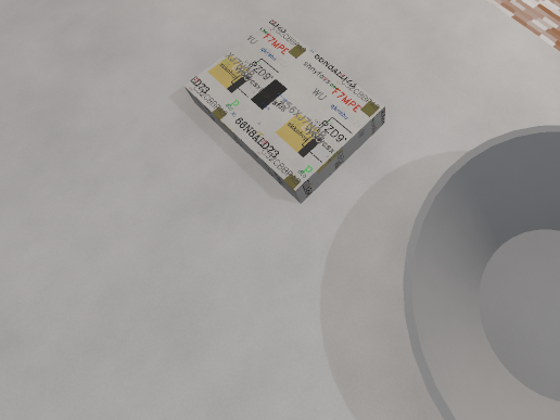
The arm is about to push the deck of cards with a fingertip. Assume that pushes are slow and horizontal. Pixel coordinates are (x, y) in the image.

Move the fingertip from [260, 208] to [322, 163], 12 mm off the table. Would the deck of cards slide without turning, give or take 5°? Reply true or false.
false
